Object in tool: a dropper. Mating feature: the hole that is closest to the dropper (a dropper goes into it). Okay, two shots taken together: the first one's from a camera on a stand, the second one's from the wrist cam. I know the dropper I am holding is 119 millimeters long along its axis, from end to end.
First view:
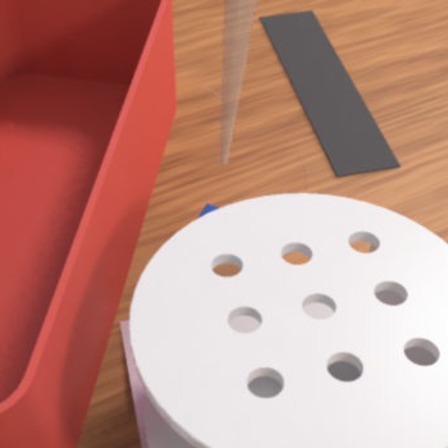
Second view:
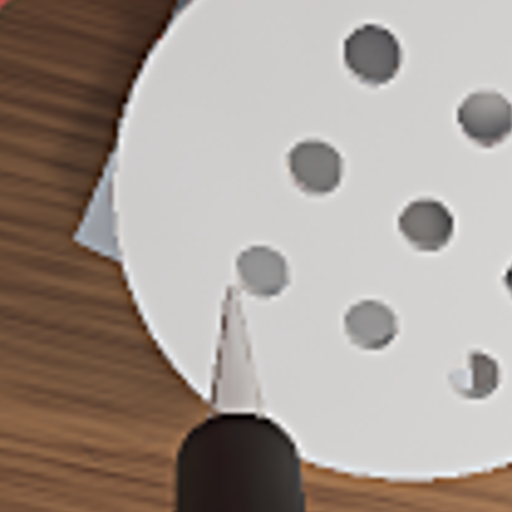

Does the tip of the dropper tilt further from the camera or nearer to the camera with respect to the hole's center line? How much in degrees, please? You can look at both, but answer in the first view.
5 deg nearer
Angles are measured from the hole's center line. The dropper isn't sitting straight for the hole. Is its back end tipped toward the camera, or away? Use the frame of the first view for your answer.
Away
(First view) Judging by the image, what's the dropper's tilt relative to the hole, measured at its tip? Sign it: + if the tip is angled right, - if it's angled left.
-5°
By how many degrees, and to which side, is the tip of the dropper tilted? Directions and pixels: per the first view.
5° to the left
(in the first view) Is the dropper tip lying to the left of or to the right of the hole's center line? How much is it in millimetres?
5.9 mm left
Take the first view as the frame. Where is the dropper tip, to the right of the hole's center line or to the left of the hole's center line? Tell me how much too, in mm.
5.9 mm left
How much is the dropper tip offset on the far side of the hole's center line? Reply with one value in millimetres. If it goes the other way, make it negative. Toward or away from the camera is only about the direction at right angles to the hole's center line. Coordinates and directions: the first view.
-4.5
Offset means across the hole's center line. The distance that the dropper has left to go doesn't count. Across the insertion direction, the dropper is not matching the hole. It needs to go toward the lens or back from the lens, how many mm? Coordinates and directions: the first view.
Back from the lens, 4.5 mm.
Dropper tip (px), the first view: [223, 162]
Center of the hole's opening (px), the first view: [244, 319]
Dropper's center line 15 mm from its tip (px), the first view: [230, 99]
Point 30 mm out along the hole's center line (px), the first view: [246, 244]
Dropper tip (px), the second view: [232, 290]
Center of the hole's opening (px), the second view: [314, 168]
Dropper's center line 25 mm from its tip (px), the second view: [235, 365]
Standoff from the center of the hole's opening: 59.3 mm
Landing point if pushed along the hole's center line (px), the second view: [273, 164]
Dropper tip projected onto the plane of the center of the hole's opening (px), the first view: [224, 331]
